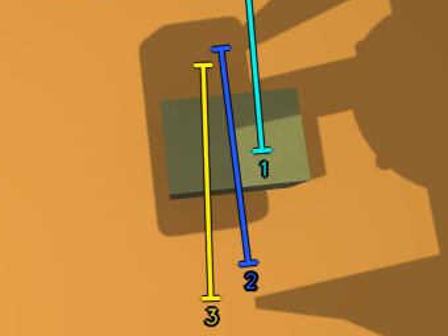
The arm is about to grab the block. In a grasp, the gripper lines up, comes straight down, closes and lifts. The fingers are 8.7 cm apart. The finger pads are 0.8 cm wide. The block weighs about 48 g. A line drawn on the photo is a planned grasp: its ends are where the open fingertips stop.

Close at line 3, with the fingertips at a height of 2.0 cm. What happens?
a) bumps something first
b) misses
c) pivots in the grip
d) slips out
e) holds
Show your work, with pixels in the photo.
Open fingertips: [203, 65] and [210, 298]
Way in: clear.
The fingers overlap it by 1.2 cm from their tips.
Width at the pads: 3.5 cm
Once gripped, the pads press on it about 10° from head-on.
Weight: about 48 g
Center of mass: [229, 147], 0.9 cm horizontally from the middle of where it's gripped
The pads can hold that.
Answer: e
